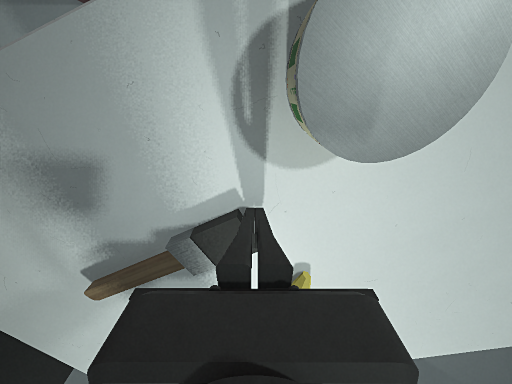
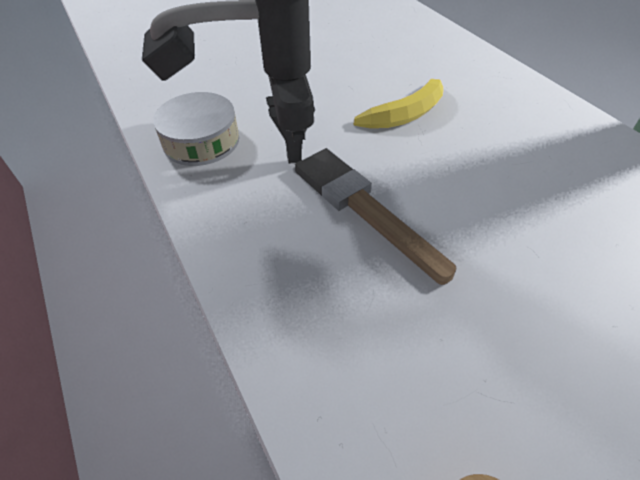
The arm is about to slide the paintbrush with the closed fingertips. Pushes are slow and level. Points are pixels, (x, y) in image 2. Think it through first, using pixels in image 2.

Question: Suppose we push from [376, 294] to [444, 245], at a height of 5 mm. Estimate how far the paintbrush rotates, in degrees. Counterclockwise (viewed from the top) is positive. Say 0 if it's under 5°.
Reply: Center of mass: [359, 201]
Looking along the push, its line passes 87 mm right of the center of mass.
Pushing on the right turns it counterclockwise.
Answer: 19
